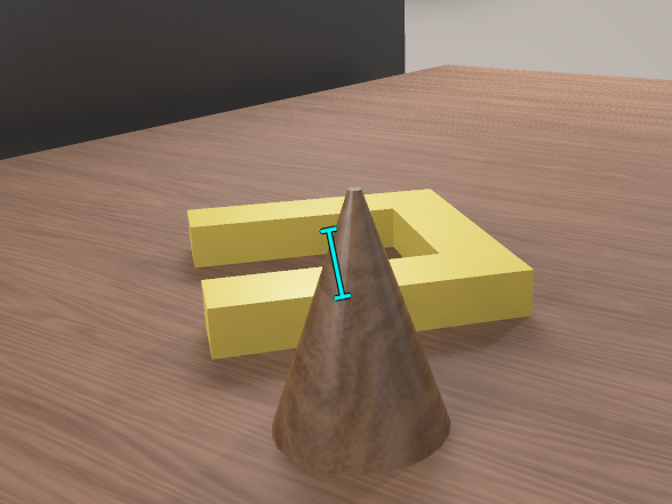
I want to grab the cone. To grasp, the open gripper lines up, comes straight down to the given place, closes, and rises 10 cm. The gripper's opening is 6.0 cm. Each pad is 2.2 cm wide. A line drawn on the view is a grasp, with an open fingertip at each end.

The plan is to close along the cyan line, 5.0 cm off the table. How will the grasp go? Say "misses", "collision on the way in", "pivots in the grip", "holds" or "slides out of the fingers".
holds
